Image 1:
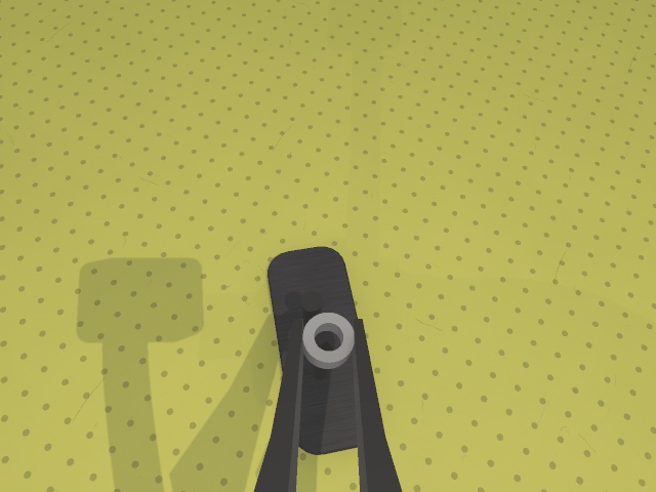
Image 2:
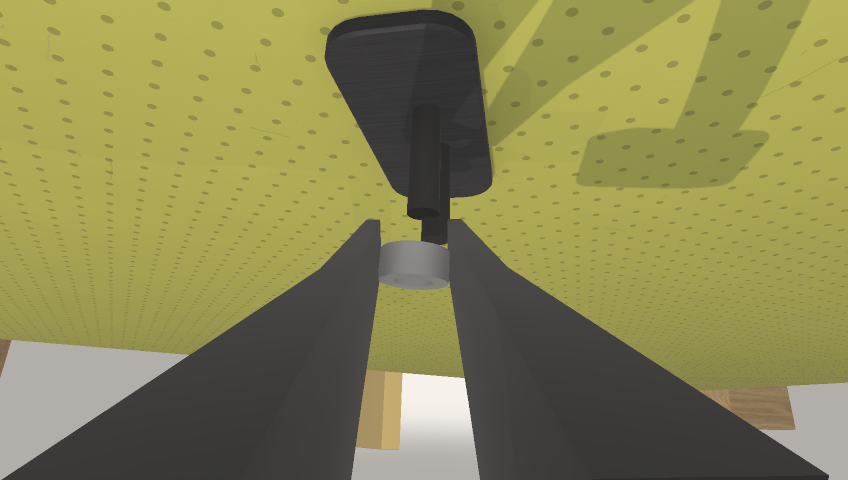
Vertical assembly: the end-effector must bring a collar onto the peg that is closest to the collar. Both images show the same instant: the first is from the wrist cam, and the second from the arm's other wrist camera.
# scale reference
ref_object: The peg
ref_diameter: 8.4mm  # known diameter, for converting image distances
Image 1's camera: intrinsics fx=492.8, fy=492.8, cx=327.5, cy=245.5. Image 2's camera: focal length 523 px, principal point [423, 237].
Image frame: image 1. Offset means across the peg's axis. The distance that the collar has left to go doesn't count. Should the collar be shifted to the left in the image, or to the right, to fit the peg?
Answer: It should be shifted to the left.
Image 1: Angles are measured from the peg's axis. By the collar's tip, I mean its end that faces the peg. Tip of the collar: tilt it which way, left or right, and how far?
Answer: 2.3° to the right
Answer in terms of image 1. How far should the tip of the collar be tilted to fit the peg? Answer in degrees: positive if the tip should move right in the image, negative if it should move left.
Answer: +2.3°
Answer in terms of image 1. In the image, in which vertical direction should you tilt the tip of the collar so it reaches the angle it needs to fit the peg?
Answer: Up
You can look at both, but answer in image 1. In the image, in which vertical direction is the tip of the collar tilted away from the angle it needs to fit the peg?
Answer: Down
